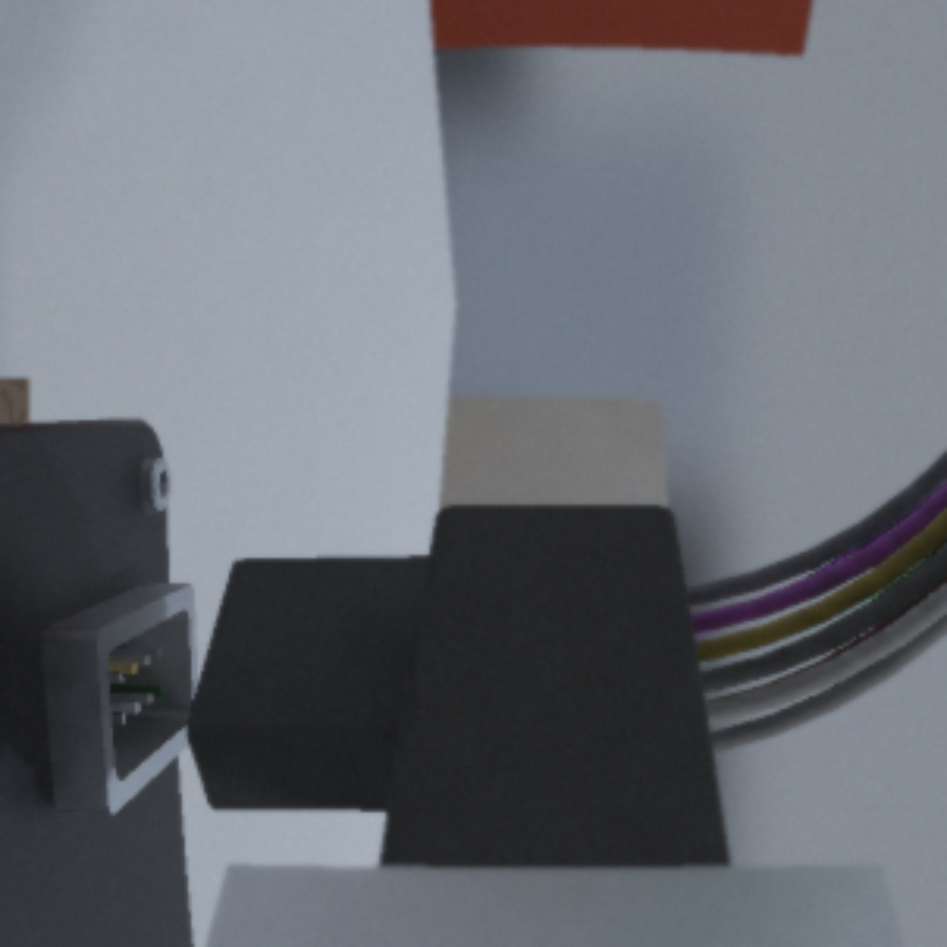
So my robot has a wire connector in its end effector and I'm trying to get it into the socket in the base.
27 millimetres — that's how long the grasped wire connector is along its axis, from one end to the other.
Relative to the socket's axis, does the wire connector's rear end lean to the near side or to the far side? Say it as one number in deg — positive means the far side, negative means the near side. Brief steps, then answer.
Leading end at (221, 679)
10 mm back along its center line: (357, 679)
If it were straight, that would be at (357, 682)
The difference has a component of 0.1 px to the far side
At about 2.34 px/mm, that's 0.1 / 2.34 = 0.0 mm
Its rear end leans asin(0.0 / 10) = 0° that way
=> 0
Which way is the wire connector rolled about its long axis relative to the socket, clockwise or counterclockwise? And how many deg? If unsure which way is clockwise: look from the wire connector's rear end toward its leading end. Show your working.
Across its leading end, its midline runs from (209, 636) to (232, 720)
Matched to the socket, that would run from (217, 621) to (224, 737)
So it's rolled about 32° counterclockwise
=> Counterclockwise, 32°
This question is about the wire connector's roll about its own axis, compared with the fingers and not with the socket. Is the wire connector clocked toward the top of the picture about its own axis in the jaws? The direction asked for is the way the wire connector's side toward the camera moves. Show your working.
Across its leading end, its midline runs from (209, 636) to (232, 720)
Square in the fingers, that would run from (211, 630) to (230, 726)
So it's rolled about 9° toward the bottom of the picture
=> No
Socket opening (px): (154, 688)
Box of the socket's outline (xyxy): [107, 606, 194, 786]
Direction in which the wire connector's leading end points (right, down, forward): [-1.00, 0.01, 0.01]
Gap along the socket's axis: 5.7 mm
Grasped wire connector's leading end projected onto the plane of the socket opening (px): (147, 678)
